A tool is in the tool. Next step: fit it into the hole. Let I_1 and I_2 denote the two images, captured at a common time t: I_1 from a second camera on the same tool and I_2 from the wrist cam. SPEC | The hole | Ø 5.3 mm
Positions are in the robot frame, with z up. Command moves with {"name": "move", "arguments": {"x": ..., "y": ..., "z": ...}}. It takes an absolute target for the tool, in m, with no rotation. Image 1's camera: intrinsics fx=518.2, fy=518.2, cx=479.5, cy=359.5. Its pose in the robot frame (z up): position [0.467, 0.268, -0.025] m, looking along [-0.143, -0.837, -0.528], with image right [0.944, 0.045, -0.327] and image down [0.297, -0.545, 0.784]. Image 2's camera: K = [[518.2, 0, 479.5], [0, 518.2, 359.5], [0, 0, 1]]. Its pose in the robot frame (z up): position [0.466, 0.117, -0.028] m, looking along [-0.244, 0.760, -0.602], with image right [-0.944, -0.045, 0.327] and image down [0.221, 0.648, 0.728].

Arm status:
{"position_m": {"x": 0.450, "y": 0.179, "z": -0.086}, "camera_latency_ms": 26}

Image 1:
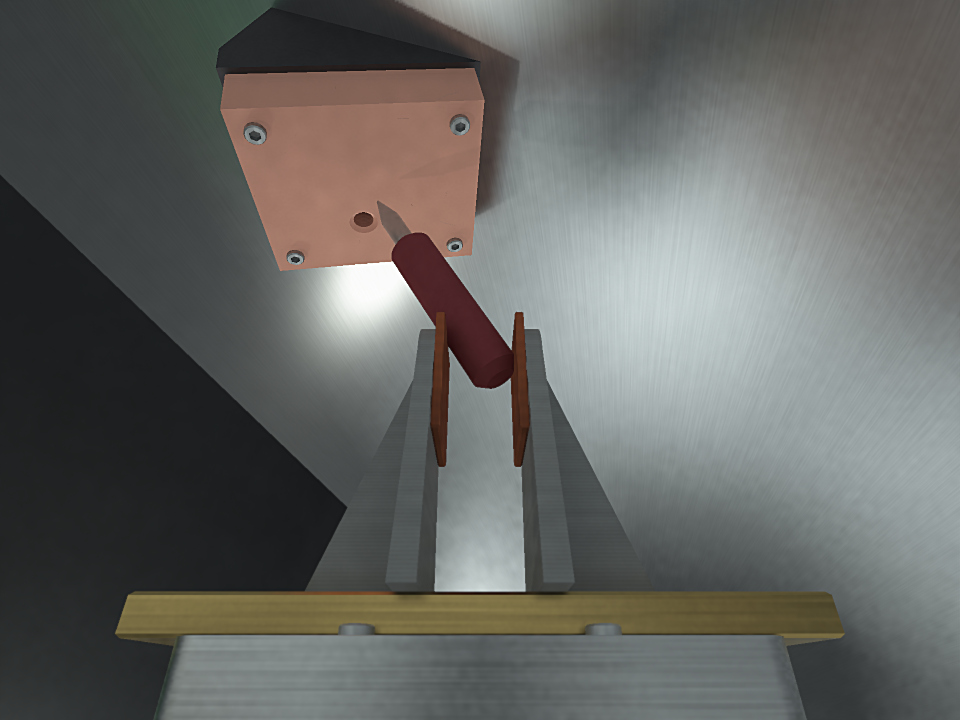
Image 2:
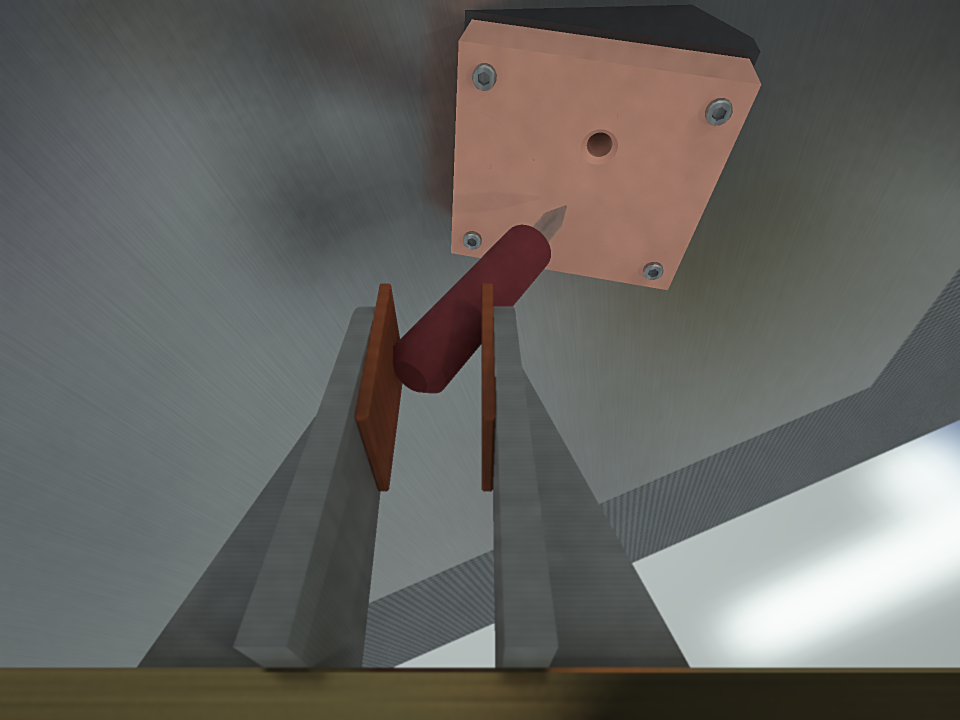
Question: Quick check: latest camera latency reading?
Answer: 26 ms
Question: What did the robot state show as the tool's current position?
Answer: {"x": 0.450, "y": 0.179, "z": -0.086}
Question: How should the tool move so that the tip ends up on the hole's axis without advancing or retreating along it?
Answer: {"name": "move", "arguments": {"x": 0.446, "y": 0.168, "z": -0.084}}
